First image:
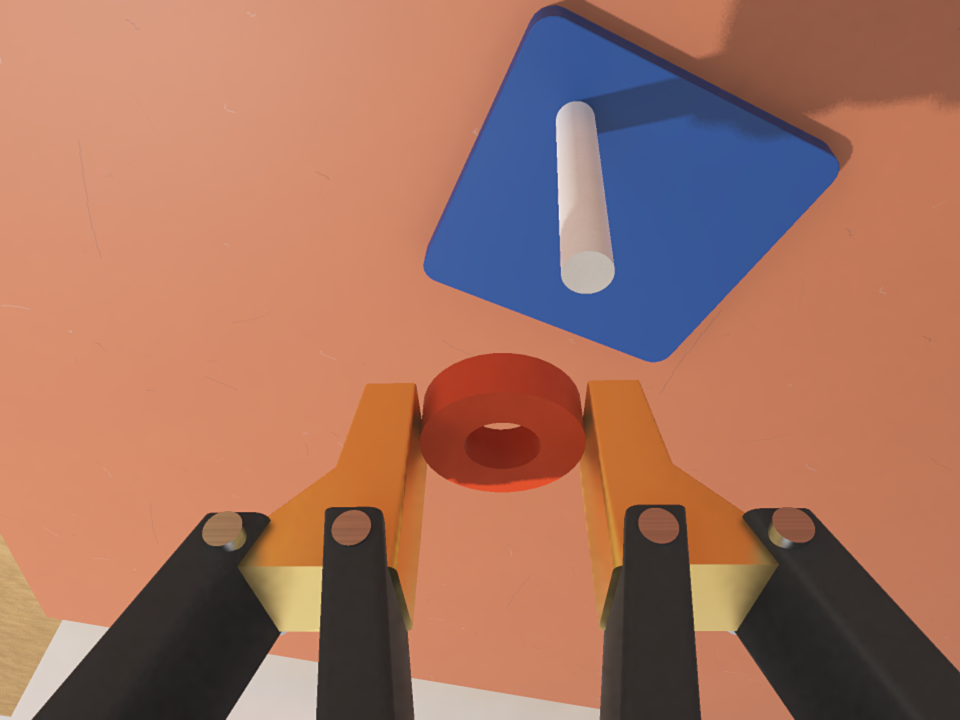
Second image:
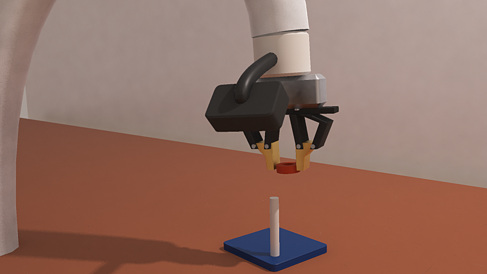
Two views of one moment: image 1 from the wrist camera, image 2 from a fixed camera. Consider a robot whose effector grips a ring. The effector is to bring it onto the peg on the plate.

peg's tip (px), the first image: (587, 273)
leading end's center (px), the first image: (501, 406)
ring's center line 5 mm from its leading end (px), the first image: (502, 431)
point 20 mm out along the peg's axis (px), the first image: (593, 348)
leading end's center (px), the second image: (288, 171)
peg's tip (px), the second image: (274, 197)
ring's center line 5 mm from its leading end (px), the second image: (288, 166)
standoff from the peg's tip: 29 mm
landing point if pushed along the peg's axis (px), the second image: (288, 197)
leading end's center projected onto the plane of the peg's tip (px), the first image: (508, 294)
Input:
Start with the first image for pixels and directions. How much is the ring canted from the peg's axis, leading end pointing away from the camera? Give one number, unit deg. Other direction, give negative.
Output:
-0.9
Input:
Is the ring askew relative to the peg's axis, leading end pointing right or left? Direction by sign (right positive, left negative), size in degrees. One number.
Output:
-3.2
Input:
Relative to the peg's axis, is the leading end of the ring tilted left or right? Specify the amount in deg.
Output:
left, 3.2°
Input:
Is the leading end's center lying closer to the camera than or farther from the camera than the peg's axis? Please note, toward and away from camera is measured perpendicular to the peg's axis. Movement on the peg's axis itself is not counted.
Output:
farther
